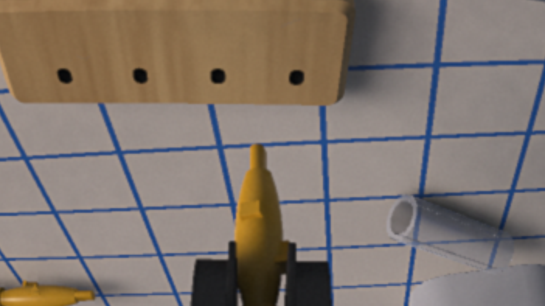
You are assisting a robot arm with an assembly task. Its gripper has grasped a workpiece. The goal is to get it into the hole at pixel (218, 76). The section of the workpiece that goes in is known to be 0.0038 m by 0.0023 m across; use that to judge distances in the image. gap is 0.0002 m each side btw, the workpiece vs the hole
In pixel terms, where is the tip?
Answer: (258, 150)
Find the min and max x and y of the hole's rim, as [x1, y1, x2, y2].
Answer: [210, 68, 225, 84]
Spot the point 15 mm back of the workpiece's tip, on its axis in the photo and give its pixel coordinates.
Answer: (258, 229)
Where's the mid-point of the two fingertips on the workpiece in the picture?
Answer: (261, 269)
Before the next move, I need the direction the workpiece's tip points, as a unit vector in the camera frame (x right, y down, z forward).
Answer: [-0.04, -0.81, 0.58]
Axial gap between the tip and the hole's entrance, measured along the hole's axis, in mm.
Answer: 22 mm
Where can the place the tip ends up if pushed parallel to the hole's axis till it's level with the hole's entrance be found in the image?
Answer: (260, 54)
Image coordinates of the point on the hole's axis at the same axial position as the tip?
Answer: (212, 171)
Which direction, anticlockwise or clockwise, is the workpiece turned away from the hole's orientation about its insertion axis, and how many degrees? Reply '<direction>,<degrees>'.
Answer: anticlockwise,17
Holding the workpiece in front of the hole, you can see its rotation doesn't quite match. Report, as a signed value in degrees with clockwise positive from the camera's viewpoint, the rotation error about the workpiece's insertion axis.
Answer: -17 degrees
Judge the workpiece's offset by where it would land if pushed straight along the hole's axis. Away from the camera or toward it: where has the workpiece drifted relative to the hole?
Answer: Toward it
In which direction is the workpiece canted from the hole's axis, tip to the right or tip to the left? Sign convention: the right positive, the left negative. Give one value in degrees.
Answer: -1
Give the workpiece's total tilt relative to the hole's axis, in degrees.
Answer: 1
